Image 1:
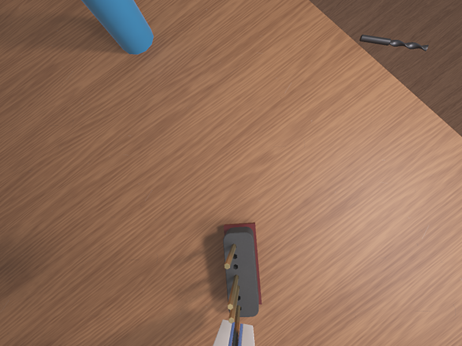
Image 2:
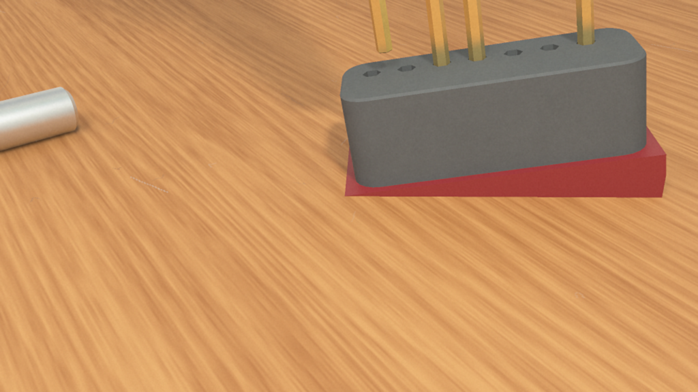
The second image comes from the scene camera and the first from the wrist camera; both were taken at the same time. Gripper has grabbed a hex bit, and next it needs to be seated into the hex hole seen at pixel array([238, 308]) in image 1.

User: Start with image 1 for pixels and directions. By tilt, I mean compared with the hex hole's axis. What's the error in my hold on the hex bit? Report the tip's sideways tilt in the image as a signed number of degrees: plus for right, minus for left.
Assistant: -2°
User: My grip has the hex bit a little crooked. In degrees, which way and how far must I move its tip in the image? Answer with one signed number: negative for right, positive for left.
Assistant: -2°
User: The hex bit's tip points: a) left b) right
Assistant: a
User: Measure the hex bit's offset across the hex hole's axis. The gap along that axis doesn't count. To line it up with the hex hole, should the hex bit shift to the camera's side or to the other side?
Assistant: the other side
